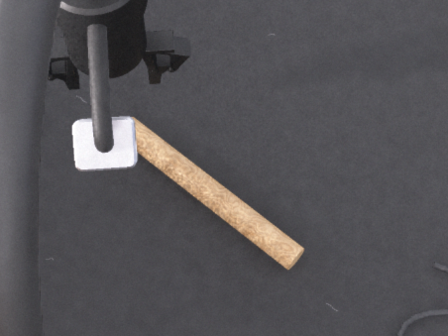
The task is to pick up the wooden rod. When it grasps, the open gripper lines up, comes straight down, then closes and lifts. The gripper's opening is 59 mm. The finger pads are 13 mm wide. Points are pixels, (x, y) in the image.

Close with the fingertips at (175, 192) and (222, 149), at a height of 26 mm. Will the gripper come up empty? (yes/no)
yes
